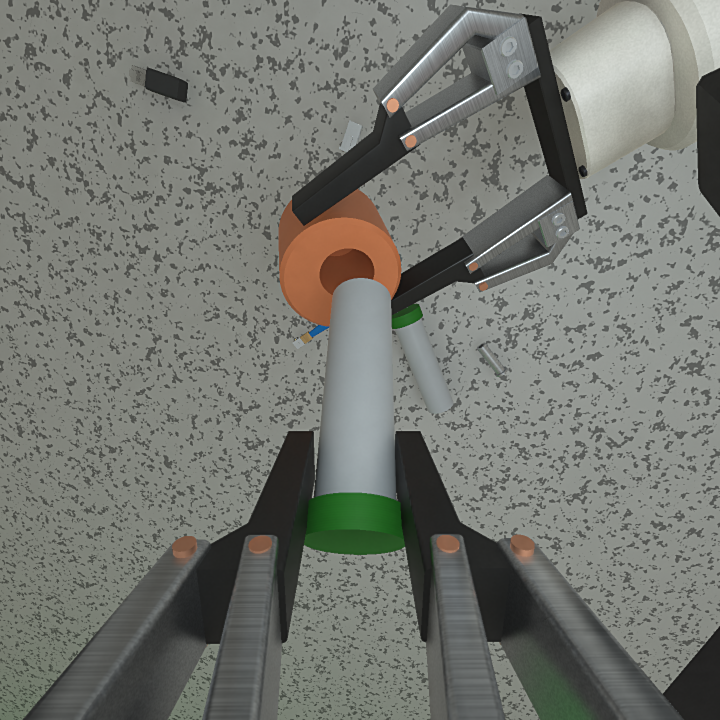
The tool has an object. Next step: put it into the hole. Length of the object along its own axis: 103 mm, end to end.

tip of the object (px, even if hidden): [361, 298]
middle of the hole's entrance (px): [347, 274]
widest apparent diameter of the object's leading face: 52 px
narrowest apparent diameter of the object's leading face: 38 px
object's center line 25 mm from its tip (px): [360, 341]
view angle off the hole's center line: 30 degrees
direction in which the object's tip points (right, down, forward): [0.03, -0.80, 0.60]
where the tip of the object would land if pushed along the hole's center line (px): [354, 275]
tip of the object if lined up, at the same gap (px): [353, 297]
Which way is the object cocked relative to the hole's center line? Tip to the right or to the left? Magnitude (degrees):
right, 13 degrees
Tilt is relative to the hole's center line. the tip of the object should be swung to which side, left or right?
left
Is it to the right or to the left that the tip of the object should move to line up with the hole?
left
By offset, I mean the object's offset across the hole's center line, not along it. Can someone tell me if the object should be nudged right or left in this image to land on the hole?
It should be nudged left.
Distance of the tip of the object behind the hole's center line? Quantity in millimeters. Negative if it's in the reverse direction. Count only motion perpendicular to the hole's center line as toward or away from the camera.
+2
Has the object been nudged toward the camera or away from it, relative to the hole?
Away from it
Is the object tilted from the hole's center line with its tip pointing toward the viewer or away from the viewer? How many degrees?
toward, 10 degrees
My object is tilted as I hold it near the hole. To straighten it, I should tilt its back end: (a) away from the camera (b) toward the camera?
b
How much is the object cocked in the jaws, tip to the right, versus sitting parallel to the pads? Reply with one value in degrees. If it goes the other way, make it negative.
+2
